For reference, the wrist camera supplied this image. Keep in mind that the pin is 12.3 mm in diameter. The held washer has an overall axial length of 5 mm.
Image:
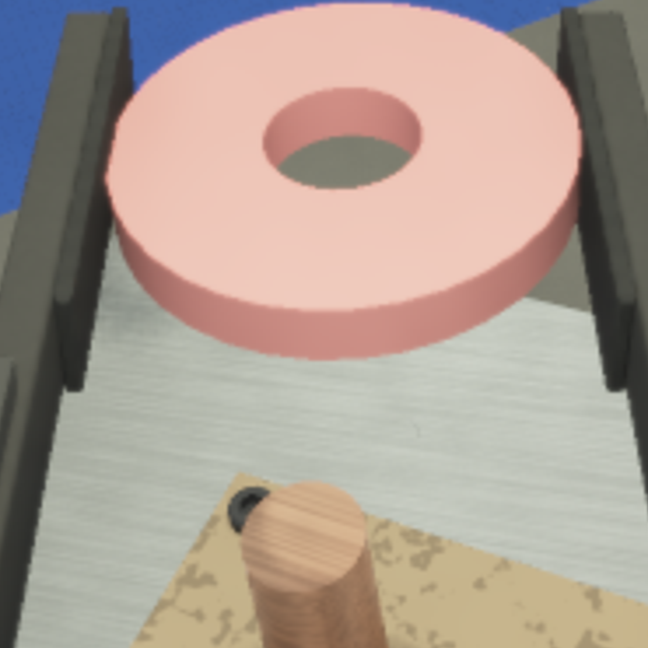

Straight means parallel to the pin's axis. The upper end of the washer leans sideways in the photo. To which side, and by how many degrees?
Right, 4°
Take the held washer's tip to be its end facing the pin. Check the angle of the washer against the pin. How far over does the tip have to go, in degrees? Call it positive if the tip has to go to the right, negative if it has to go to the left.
+4°
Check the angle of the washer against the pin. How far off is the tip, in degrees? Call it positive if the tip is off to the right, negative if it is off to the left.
-4°
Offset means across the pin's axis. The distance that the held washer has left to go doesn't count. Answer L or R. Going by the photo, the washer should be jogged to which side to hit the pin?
L
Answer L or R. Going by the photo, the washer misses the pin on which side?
R
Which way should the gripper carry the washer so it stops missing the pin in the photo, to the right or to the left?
It should carry it to the left.
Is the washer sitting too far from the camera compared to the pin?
Yes
